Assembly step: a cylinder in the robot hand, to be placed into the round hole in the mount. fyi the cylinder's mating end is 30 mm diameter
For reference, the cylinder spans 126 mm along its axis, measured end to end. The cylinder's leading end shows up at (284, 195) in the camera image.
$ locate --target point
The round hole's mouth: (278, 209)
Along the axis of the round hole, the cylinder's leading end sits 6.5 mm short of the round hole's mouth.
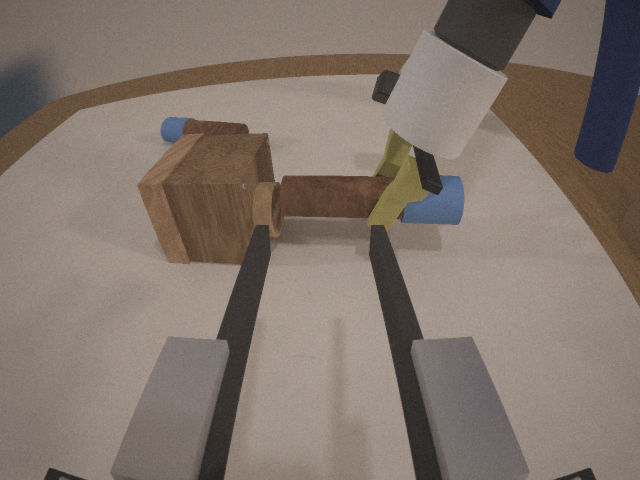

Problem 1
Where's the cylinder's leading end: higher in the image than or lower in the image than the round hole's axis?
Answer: higher

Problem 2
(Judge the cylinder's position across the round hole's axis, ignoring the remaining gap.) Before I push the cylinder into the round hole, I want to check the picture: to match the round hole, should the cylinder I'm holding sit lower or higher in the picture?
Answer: lower

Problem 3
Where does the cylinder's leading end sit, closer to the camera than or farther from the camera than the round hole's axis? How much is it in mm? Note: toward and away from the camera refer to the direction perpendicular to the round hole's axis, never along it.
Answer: Can't tell exactly from this view: somewhere between 10 mm closer and 3 mm farther. A closer look or another angle would help.

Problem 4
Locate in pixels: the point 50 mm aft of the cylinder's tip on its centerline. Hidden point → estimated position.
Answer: (353, 196)

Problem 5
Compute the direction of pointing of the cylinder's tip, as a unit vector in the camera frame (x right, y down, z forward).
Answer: [-0.99, -0.03, 0.12]

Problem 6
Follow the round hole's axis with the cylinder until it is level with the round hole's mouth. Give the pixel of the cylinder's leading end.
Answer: (276, 195)
